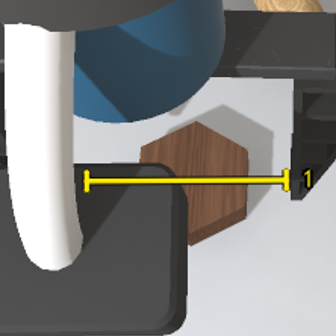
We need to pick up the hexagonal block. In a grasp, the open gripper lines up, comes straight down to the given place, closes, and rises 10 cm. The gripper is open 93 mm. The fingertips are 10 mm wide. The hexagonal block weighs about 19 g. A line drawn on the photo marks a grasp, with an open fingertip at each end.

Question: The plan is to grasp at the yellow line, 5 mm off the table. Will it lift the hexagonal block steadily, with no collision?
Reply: Yes
